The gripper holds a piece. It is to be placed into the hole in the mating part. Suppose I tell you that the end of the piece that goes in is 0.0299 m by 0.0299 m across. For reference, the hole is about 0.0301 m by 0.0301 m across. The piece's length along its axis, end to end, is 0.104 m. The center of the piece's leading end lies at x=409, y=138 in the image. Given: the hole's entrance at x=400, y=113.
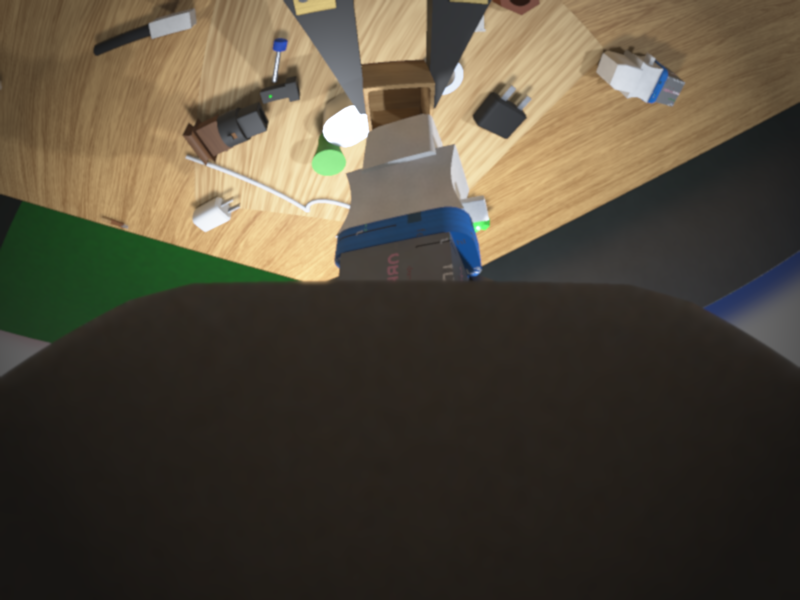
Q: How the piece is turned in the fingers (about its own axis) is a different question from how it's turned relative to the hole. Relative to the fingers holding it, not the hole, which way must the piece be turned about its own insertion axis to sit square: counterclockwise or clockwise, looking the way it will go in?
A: Clockwise
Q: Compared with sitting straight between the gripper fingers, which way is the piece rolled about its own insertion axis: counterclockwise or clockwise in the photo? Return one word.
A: counterclockwise
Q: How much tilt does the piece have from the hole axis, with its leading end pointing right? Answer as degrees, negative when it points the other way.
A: 7
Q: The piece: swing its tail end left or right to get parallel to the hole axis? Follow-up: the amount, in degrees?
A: right, 7°
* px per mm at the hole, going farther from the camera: 1.6
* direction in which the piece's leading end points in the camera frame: [0.02, -0.92, 0.39]
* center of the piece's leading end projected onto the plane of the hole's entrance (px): x=404, y=118
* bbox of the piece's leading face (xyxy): [376, 113, 439, 161]
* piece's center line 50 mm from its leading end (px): x=409, y=220
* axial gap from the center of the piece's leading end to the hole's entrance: 17.9 mm
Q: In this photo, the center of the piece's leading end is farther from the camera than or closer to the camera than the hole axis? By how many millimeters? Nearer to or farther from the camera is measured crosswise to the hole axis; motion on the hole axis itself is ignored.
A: farther, 4.0 mm
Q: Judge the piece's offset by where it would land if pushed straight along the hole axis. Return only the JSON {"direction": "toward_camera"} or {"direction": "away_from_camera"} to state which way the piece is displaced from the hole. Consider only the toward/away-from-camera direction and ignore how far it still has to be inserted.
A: {"direction": "away_from_camera"}
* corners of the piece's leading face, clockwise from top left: x=376, y=127, x=425, y=113, x=439, y=150, x=395, y=161
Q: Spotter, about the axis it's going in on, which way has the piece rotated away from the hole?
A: Counterclockwise
